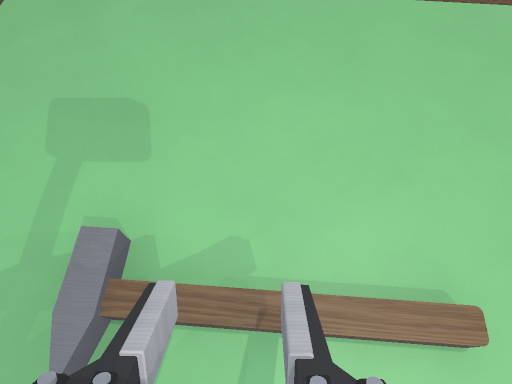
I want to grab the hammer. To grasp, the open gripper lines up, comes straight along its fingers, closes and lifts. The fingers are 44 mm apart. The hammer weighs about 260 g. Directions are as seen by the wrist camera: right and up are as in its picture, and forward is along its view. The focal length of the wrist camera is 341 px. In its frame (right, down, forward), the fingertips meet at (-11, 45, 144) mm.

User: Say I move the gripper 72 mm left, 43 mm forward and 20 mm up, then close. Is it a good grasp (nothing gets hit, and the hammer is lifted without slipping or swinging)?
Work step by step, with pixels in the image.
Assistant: Open fingertips: (64, 237) and (144, 238)
Their height above the table: 22 mm
Way in: clear.
The fingers overlap it by 7 mm from their tips.
Width at the pads: 21 mm
Once gripped, the pads press on it about 5° from head-on.
Weight: about 260 g
Center of mass: (116, 294)
The pads can hold that.
Answer: Yes.
